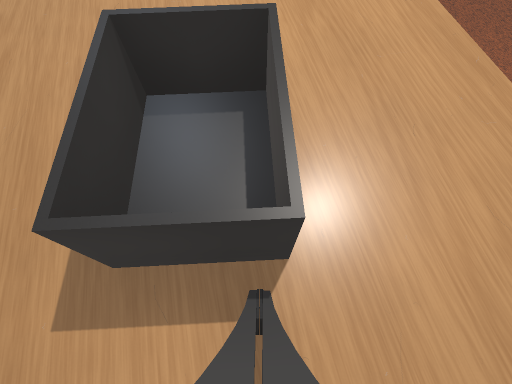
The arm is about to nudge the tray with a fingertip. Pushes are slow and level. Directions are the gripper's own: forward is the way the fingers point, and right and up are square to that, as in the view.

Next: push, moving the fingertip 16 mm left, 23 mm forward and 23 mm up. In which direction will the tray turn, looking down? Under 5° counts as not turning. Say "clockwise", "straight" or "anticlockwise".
straight

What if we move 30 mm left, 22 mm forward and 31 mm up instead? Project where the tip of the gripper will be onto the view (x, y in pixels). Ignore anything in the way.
(198, 209)

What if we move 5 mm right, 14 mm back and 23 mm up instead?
(273, 270)

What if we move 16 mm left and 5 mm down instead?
(222, 306)

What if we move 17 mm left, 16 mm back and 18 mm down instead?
(215, 359)
